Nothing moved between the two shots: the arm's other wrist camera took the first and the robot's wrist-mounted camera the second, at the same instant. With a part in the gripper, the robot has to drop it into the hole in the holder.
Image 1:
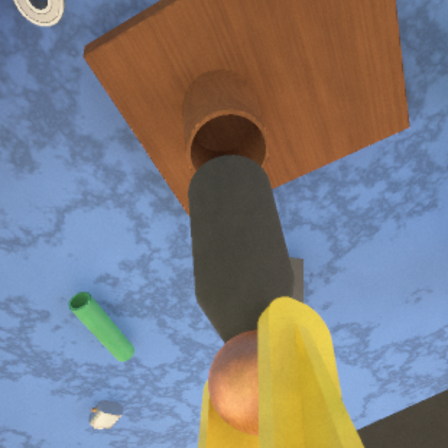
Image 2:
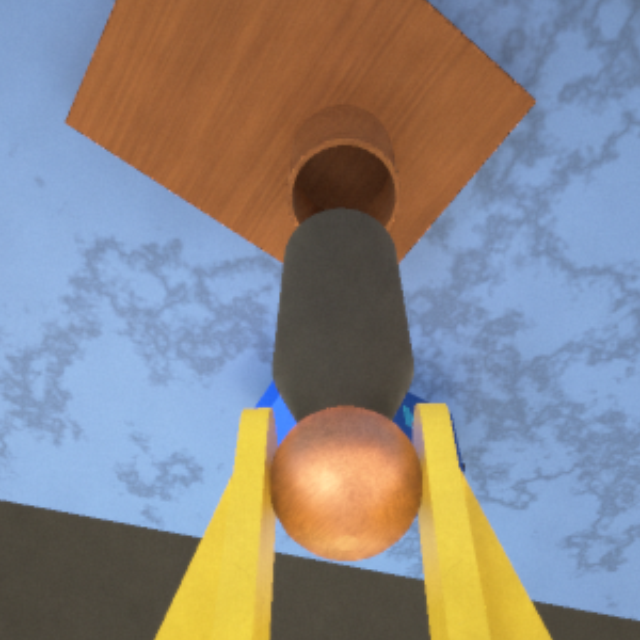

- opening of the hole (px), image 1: [228, 152]
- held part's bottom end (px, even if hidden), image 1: [229, 193]
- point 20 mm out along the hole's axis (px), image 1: [235, 185]
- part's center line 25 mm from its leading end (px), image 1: [238, 244]
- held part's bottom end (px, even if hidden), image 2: [340, 262]
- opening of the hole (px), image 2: [343, 199]
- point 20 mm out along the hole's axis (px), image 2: [344, 231]
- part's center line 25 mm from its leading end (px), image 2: [341, 318]
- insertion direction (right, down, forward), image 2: [0.01, -0.66, 0.75]
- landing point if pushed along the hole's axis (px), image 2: [339, 213]
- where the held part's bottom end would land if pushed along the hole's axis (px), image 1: [220, 145]
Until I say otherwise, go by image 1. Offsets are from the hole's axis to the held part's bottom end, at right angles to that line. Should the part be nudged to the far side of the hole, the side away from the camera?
Yes
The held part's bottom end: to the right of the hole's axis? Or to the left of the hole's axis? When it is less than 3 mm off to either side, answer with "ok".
ok
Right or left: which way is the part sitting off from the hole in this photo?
left
